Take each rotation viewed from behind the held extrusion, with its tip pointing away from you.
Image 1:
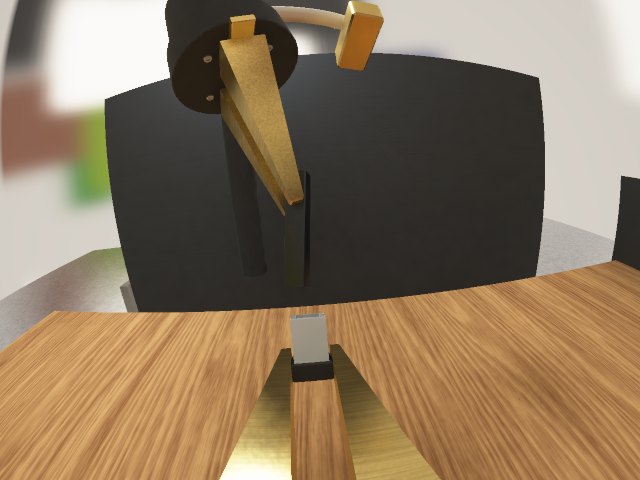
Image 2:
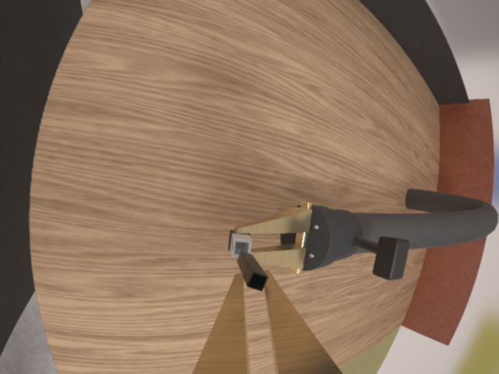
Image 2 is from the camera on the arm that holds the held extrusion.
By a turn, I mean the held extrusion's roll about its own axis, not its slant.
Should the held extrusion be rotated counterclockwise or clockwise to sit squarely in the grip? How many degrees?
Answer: Counterclockwise, 28 degrees

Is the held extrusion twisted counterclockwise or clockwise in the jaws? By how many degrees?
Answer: Clockwise, 28 degrees
